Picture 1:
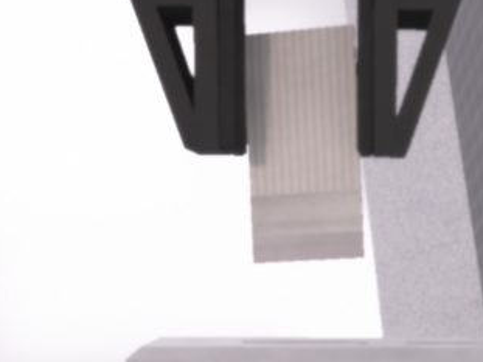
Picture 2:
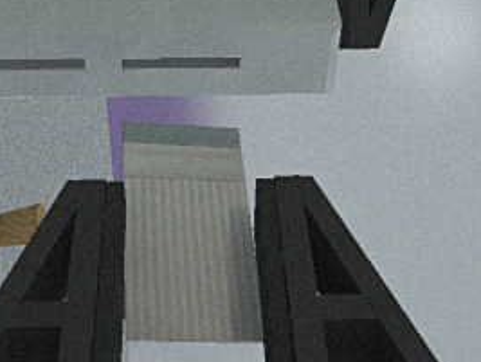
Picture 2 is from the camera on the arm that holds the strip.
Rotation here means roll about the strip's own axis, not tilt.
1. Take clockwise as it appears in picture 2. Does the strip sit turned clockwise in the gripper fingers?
Yes
